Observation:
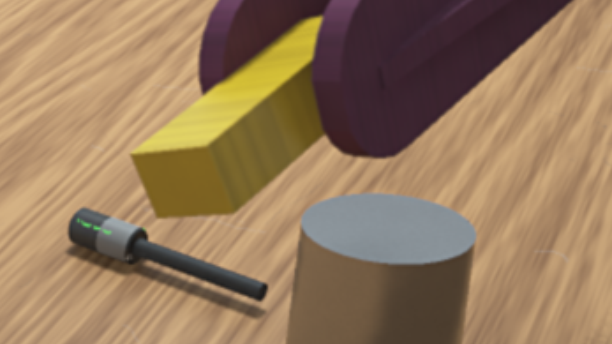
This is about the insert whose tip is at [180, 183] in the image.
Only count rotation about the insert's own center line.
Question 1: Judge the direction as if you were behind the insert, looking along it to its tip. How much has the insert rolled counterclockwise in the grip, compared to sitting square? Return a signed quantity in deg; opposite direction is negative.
-9.3
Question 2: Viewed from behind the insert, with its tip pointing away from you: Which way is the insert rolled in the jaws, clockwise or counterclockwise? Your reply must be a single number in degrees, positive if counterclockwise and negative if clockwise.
-9.3
